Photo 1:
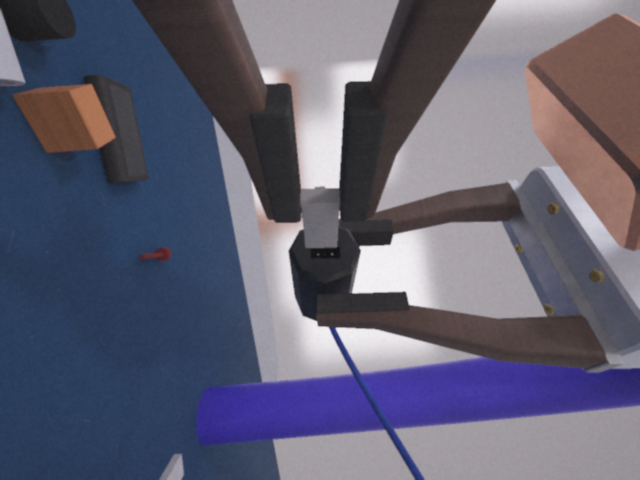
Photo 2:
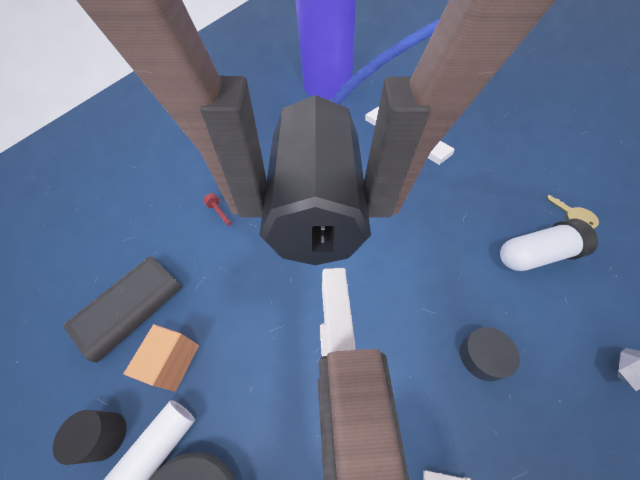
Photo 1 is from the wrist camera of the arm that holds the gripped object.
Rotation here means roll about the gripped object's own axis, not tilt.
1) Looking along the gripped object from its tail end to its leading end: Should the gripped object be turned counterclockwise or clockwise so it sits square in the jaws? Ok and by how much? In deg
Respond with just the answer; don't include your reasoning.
0.0°
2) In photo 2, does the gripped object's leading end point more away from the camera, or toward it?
Away
